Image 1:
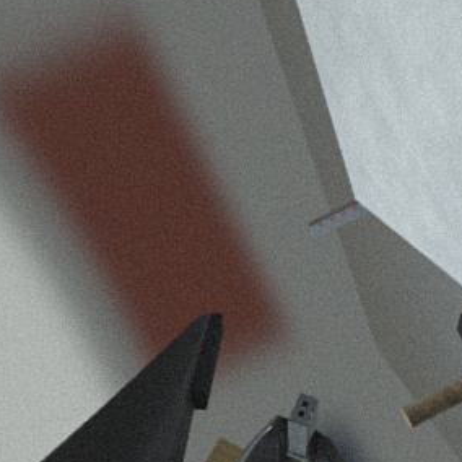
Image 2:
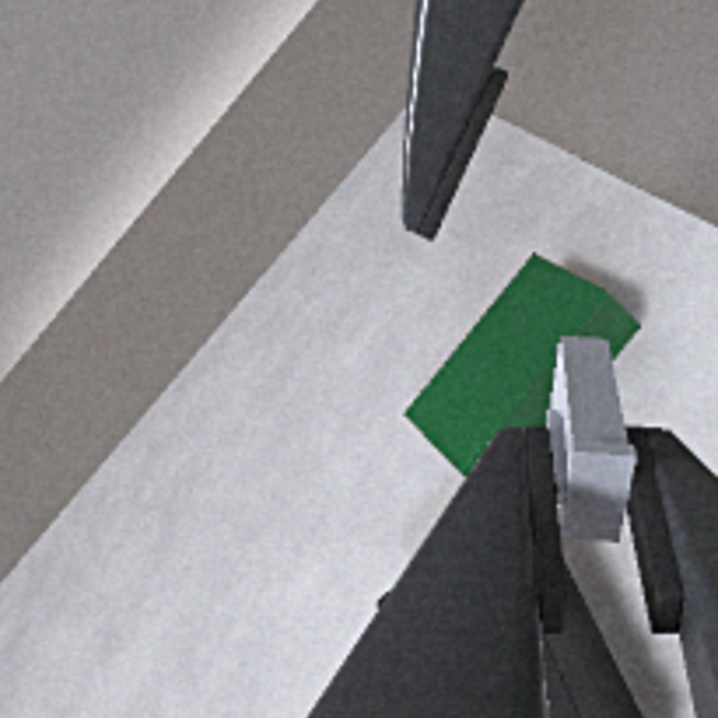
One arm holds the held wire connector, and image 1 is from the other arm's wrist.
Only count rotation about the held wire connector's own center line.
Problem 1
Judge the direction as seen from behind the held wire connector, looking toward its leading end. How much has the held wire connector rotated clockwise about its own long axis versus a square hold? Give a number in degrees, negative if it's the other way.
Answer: 4
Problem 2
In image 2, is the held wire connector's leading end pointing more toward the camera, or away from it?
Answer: Away
